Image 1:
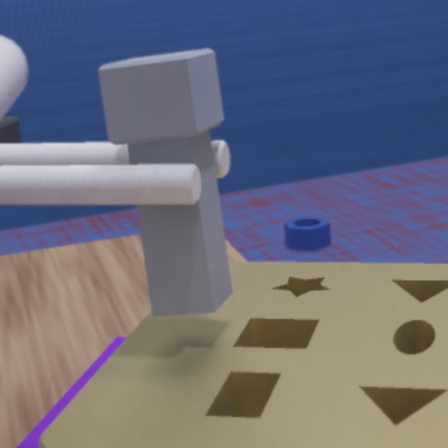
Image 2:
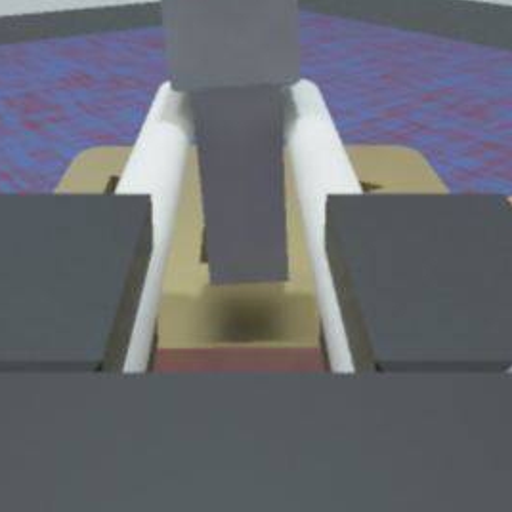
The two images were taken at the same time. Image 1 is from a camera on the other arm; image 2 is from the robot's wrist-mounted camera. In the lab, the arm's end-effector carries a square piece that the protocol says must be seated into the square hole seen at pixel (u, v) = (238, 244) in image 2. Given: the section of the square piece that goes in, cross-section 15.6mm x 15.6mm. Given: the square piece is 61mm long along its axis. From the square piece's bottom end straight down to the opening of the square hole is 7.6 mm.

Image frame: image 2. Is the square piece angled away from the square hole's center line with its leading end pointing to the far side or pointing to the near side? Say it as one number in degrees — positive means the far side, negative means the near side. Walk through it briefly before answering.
If it were straight, the square piece would be seen about 59° from end-on
It's seen about 54° from end-on
Its top leans 59 - 54 = 5° to the near side, so its leading end points to the far side
Answer: 5
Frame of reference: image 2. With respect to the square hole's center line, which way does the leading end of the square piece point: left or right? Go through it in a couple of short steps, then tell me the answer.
Leading end at (248, 259)
50 mm back along its center line: (232, 27)
If it were straight, that would be at (250, 21)
The difference has a component of 17.2 px left
At about 5.49 px/mm, that's 17.2 / 5.49 = 3.1 mm
Its top leans asin(3.1 / 50) = 4° that way, so its leading end points right
Answer: right
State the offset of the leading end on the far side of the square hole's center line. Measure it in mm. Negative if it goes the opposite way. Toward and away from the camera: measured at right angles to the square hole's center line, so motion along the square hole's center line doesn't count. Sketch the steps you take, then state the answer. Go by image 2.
Image 2: leading end at (248, 259), square hole at (238, 244)
Image 1: leading end at (193, 304), square hole at (277, 332)
Let g be the gap along the axis, d the offset away from image 2's camera, and s the offset to the right in image 2
s ≈ 2.4 mm
In image 2 it looks -3.2 mm out along the axis: 0.87 g + 0.49 d = -3.2
In image 1 it looks -19.9 mm across the axis (right is positive): 0.97 d - 0.26 s = -19.9
Solving: g = 7.5 mm, d = -19.9 mm
Answer: -19.9
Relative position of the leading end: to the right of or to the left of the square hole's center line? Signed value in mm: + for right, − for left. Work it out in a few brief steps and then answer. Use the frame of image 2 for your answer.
Leading end at (248, 259), square hole at (238, 244)
Gap along the axis ≈ 7.6 mm
Pushed straight in, it lands at (248, 291)
Its miss has a component of 10.7 px right
Scale that way ≈ 4.43 px/mm
Offset = 10.7 / 4.43 = 2.4 mm
Answer: 2.4
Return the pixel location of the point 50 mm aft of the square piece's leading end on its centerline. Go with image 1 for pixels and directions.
(164, 102)
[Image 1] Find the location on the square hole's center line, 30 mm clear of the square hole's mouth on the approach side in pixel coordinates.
(269, 213)
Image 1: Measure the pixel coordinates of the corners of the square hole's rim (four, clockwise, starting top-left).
(250, 318), (319, 319), (306, 349), (232, 346)
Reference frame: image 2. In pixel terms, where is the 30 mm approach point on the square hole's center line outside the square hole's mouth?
(237, 126)
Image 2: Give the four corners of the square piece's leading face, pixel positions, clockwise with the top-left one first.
(212, 240), (283, 236), (289, 281), (210, 285)
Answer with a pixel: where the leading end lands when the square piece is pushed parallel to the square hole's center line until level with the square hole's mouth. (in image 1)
(195, 334)
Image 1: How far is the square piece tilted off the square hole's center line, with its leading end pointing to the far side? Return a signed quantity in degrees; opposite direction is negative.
-5
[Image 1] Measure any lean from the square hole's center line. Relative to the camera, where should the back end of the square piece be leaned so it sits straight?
Toward the camera
